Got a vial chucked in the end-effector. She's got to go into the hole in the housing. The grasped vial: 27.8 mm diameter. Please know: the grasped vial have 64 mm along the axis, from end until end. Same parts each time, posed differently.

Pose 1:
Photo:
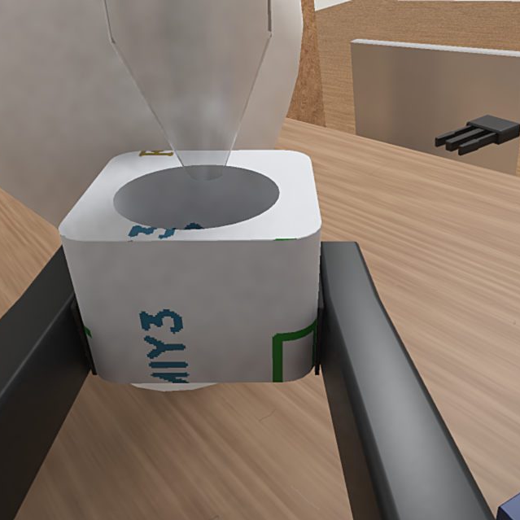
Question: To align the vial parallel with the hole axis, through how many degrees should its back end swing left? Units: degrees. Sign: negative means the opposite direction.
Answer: -1
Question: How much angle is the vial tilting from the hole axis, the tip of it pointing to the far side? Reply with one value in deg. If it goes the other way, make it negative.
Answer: 1
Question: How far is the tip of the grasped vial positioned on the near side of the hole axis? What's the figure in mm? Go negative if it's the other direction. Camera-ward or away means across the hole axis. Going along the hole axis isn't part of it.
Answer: -7
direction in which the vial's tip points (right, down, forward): [0.01, 0.83, 0.56]

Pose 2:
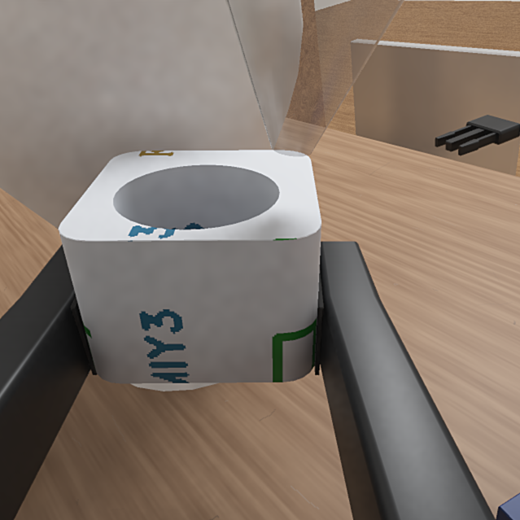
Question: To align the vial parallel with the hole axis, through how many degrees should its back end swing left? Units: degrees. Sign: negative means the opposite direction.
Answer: 6
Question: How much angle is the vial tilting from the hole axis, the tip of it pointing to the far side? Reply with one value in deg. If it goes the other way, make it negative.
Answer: 1
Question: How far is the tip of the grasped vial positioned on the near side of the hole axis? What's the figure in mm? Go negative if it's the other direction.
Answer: 7
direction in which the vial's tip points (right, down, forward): [-0.11, 0.82, 0.56]

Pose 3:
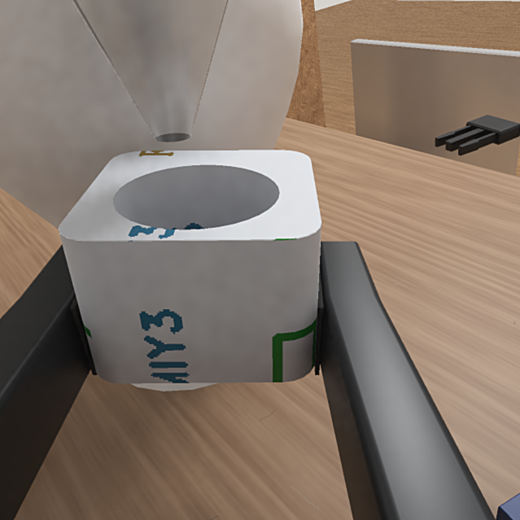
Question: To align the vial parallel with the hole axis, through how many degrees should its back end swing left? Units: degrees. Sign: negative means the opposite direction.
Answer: -1
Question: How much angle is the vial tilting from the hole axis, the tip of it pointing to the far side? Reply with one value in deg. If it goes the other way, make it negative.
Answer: -3
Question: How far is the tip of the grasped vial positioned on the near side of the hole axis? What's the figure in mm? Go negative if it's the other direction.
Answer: -11
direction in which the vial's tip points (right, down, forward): [0.03, 0.86, 0.52]

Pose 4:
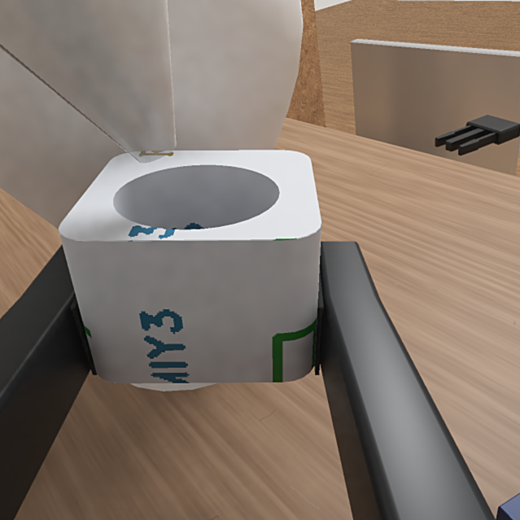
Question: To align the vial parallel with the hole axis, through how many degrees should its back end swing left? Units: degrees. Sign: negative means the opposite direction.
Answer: -20
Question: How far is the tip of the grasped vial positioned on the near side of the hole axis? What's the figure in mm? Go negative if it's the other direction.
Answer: 4
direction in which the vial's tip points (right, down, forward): [0.33, 0.75, 0.58]
